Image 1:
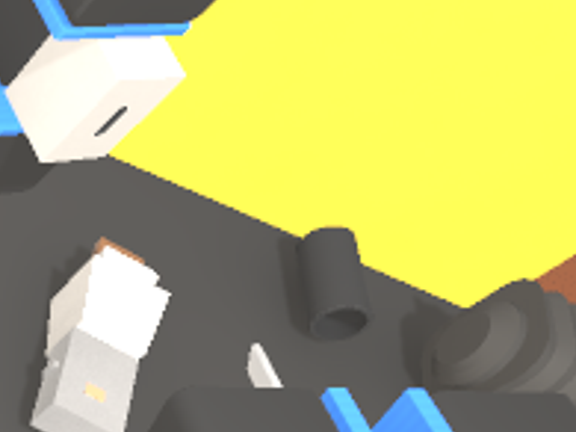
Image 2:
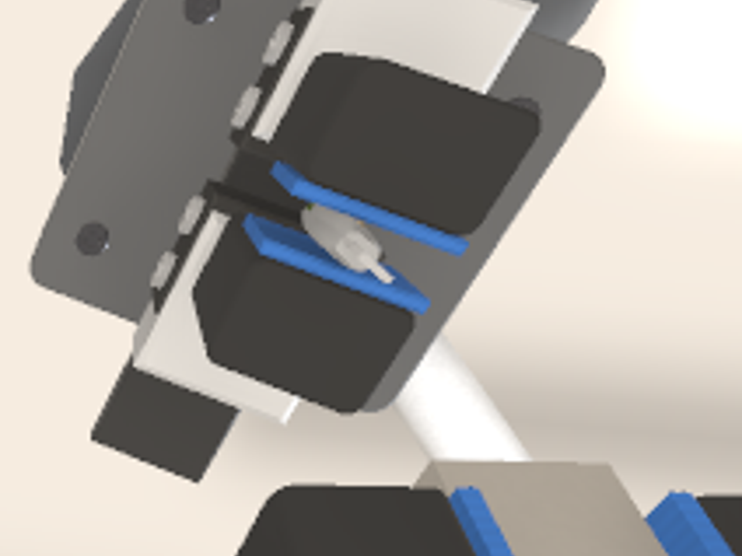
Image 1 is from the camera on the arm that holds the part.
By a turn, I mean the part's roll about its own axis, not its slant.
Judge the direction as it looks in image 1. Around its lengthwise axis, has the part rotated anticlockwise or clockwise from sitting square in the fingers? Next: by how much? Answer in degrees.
Anticlockwise, 18.7°
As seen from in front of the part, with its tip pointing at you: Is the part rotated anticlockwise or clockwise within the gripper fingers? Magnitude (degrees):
Clockwise, 18.7°
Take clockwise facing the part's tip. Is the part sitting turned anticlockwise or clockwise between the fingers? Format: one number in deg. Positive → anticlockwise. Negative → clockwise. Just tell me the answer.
-18.7
